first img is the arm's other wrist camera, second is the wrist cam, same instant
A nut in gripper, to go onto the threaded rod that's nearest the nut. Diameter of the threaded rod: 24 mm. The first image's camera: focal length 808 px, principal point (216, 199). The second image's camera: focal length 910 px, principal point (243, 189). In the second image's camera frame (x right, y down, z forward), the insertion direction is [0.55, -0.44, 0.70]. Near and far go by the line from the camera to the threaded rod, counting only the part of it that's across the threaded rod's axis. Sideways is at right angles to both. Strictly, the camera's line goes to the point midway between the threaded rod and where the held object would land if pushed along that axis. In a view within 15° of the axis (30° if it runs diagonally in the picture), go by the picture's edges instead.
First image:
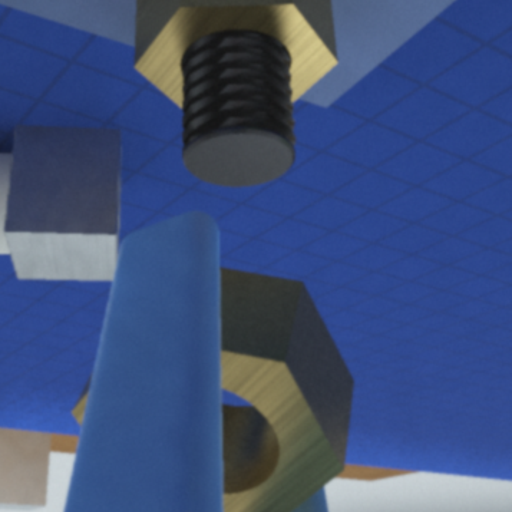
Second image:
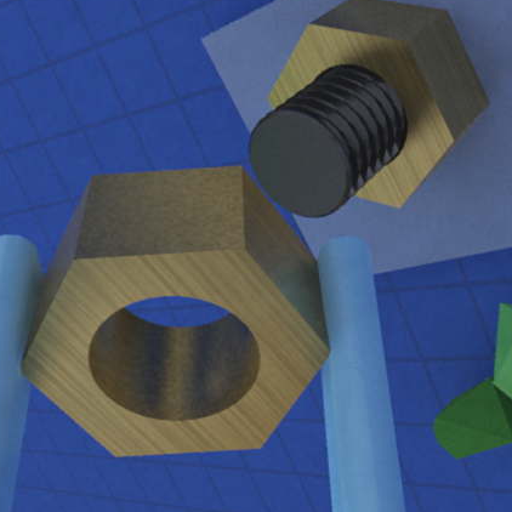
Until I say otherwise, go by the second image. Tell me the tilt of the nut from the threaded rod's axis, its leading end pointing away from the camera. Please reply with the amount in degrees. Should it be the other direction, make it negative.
23
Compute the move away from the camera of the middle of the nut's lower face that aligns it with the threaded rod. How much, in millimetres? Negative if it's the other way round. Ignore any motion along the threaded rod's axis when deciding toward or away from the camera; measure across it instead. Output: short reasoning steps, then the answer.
The second image: leading end at (180, 270), threaded rod at (296, 166)
The first image: leading end at (230, 355), threaded rod at (239, 161)
Let g be the gap along the axis, d the offset away from the second image's camera, and s the offset downward in the second image
s ≈ 0.8 mm
In the second image it looks 24.8 mm out along the axis: 0.67 g + 0.75 d = 24.8
In the first image it looks -2.9 mm across the axis (right is positive): 0.97 d + 0.26 s = -2.9
Solving: g = 40.6 mm, d = -3.2 mm
=> 3.2
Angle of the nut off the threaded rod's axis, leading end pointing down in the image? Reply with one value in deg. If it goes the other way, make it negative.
-27
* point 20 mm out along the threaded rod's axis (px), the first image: (242, 252)
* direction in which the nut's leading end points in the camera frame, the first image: [0.22, -0.50, 0.84]
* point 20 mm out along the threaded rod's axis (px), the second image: (238, 214)
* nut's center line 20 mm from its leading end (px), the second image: (174, 359)
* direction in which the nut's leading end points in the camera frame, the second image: [-0.02, -0.56, 0.83]
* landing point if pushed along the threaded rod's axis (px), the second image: (308, 162)
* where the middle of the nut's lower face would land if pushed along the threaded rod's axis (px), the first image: (225, 158)
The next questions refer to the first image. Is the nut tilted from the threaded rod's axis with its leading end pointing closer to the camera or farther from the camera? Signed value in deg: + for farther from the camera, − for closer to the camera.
33
